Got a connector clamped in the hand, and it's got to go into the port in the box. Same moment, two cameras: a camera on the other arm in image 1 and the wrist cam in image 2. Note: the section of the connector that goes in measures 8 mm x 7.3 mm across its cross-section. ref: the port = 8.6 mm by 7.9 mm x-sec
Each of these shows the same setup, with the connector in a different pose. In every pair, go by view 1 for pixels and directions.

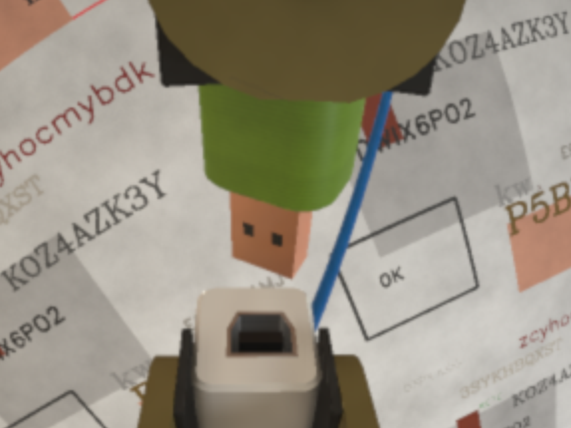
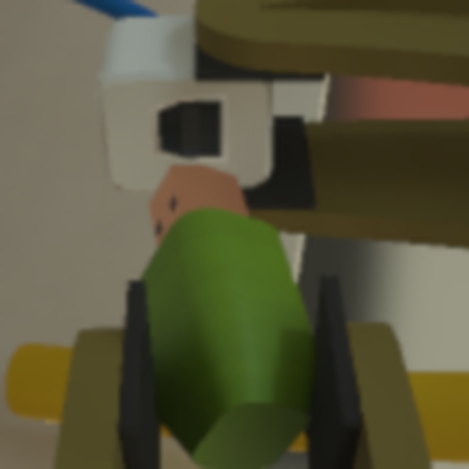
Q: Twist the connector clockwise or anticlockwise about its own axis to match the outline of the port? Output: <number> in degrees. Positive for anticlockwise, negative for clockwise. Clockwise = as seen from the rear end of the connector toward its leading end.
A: 28

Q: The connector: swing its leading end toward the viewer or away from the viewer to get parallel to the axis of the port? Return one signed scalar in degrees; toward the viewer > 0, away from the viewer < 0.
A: 9
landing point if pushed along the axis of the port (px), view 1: (270, 333)

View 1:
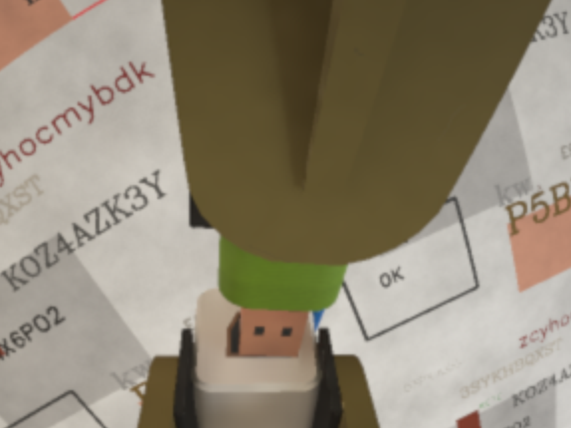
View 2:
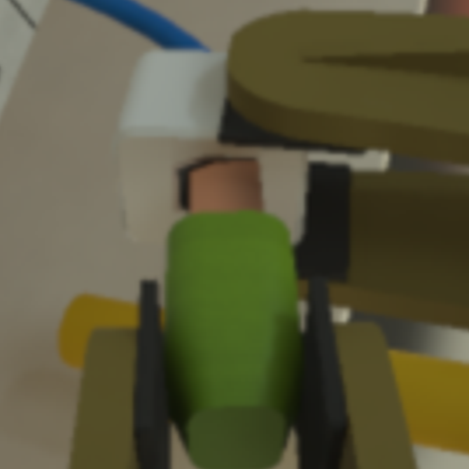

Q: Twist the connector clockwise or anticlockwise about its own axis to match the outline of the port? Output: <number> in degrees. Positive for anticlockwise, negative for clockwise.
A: 0

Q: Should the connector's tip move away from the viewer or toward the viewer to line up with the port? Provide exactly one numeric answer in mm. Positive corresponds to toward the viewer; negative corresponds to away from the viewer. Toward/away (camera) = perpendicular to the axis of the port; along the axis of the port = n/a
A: -1

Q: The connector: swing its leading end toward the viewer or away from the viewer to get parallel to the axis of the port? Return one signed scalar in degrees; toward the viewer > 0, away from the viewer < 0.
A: 7
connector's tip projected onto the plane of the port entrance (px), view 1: (267, 339)

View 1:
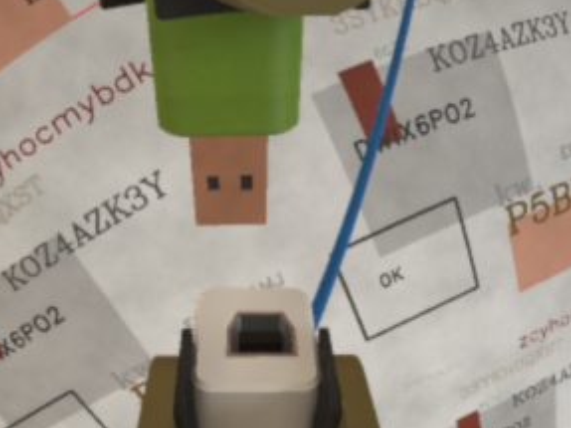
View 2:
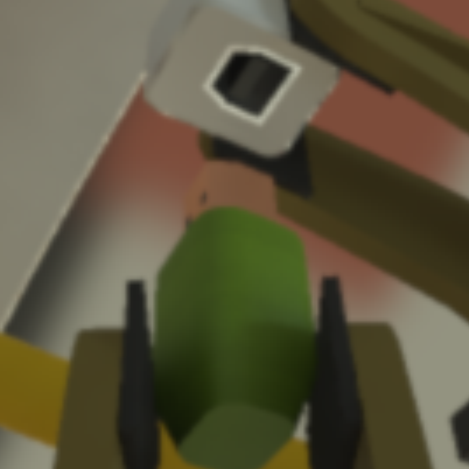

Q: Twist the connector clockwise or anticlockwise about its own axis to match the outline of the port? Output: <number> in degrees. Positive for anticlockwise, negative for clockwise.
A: 0

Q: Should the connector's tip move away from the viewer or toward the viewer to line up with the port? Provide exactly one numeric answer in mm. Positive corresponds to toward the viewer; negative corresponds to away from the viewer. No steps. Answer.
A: 2

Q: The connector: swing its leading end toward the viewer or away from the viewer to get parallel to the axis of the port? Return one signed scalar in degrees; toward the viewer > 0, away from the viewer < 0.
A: 0
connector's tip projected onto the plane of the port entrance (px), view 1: (234, 324)

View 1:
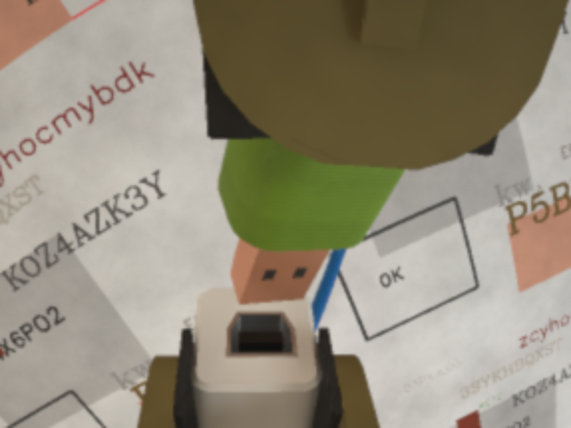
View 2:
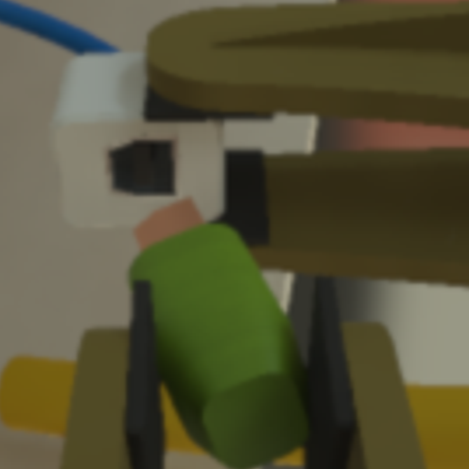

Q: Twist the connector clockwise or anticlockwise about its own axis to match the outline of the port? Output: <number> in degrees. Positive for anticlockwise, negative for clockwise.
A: -15

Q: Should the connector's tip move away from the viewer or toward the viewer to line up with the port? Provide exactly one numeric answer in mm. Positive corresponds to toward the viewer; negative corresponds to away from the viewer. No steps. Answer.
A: -4

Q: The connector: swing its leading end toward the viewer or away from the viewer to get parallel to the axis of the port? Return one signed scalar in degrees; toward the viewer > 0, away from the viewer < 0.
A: 13
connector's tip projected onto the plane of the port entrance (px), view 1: (260, 352)

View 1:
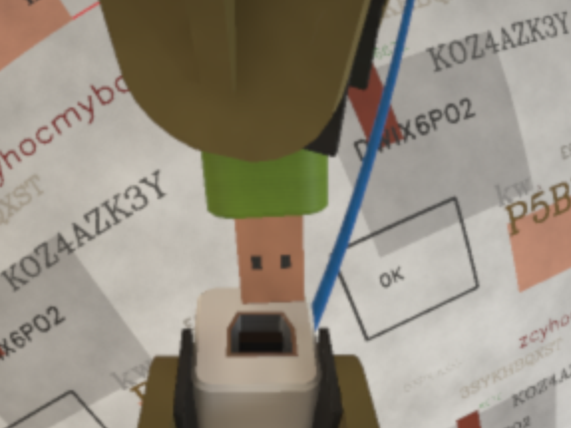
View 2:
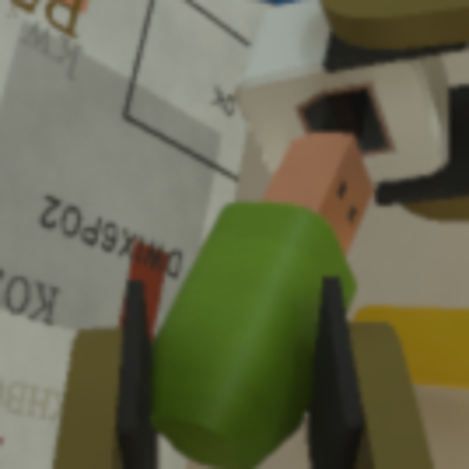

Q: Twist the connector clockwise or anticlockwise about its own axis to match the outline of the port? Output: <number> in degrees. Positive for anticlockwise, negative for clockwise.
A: 2

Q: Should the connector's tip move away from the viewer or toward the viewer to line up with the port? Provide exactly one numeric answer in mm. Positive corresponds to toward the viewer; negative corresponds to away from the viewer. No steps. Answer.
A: 0

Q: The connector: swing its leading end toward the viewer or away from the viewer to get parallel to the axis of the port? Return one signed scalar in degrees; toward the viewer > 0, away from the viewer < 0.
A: -15
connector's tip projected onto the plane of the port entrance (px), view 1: (270, 332)
